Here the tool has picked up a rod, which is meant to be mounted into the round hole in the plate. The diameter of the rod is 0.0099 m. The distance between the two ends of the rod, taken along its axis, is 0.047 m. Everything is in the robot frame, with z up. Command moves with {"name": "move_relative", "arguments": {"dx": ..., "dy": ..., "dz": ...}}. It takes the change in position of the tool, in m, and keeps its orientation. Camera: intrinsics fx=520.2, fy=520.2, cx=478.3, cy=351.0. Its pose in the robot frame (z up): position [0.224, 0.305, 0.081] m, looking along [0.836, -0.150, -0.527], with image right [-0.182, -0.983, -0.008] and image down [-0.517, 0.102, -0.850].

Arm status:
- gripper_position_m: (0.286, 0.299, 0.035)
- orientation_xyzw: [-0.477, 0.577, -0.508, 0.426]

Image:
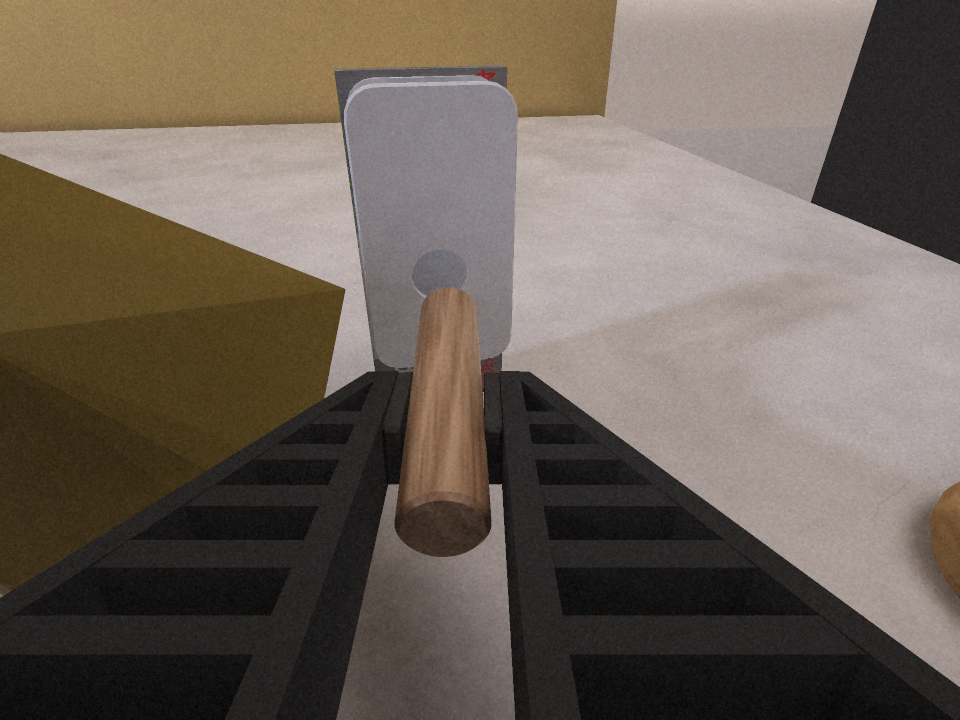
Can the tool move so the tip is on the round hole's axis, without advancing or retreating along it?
{"name": "move_relative", "arguments": {"dx": 0.000, "dy": 0.000, "dz": 0.002}}
